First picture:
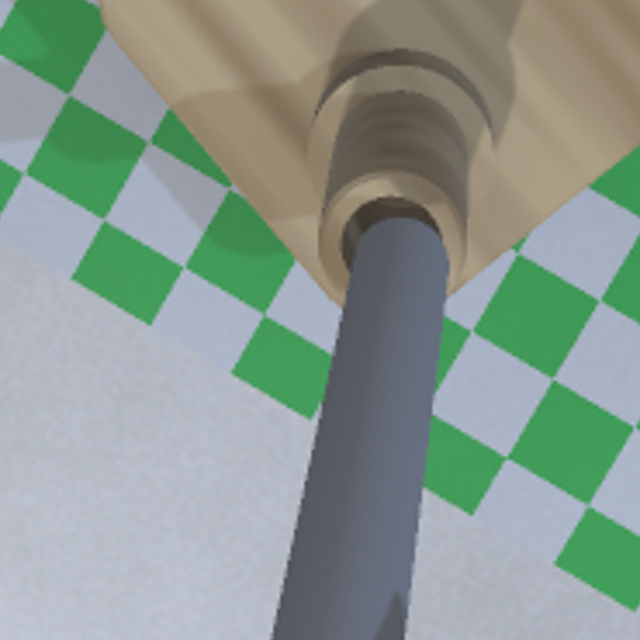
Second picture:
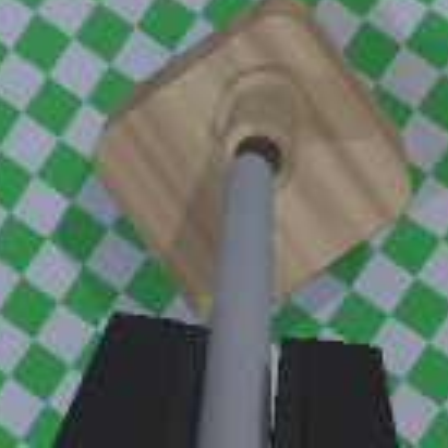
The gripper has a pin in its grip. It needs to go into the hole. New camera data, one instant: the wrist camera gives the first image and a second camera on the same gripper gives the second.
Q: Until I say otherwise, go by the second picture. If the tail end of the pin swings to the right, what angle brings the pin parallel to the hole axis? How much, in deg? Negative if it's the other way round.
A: -1.9
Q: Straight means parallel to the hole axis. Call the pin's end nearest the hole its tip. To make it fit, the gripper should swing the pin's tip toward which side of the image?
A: Right
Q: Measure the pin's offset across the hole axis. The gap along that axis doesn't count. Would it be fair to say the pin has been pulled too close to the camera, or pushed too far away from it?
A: pushed
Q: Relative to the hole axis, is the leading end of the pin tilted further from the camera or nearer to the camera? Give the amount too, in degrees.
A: further, 1.1°
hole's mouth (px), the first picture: [392, 246]
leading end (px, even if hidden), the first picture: [402, 260]
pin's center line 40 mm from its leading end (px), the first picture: [352, 555]
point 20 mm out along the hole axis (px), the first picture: [380, 364]
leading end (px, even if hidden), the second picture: [249, 175]
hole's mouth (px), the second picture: [257, 160]
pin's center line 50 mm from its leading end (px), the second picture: [238, 352]
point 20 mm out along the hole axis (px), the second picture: [250, 215]
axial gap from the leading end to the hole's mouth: 4.4 mm
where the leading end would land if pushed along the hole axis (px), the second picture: [251, 164]
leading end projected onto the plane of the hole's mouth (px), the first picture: [404, 237]
